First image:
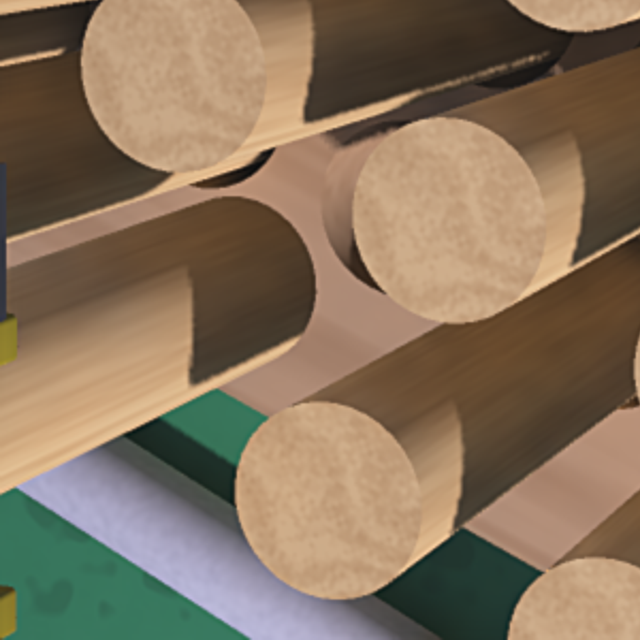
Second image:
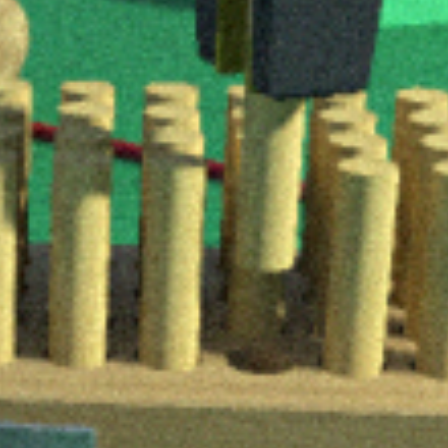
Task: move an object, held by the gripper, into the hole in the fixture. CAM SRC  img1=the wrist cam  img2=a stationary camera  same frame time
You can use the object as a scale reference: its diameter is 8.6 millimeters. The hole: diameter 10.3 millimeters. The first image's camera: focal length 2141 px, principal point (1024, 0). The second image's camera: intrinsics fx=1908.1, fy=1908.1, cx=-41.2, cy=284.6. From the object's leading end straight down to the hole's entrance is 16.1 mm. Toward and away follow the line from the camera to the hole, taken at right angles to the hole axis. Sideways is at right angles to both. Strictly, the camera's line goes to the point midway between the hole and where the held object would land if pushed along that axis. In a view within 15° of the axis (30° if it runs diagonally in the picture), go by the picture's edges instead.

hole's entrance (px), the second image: (259, 361)
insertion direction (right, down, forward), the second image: [0.00, 0.94, 0.35]
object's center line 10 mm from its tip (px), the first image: (114, 332)
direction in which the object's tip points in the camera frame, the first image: [0.20, -0.10, 0.98]
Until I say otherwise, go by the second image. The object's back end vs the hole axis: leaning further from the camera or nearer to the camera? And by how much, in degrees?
0 degrees
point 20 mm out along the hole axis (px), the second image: (267, 233)
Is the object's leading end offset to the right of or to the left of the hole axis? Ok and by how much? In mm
left, 0.3 mm
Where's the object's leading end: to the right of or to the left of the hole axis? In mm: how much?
left, 0.3 mm
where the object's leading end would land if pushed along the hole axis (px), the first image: (393, 216)
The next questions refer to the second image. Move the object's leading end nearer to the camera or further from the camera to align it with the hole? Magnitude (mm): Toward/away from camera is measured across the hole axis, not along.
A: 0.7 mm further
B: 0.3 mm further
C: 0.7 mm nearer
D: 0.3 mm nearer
A
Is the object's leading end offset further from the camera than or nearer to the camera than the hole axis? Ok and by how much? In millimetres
nearer, 0.7 mm
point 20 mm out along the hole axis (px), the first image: (202, 292)
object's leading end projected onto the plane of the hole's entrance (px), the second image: (257, 362)
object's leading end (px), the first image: (237, 280)
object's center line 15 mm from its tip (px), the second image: (270, 161)
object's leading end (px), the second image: (264, 260)
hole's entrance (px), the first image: (403, 209)
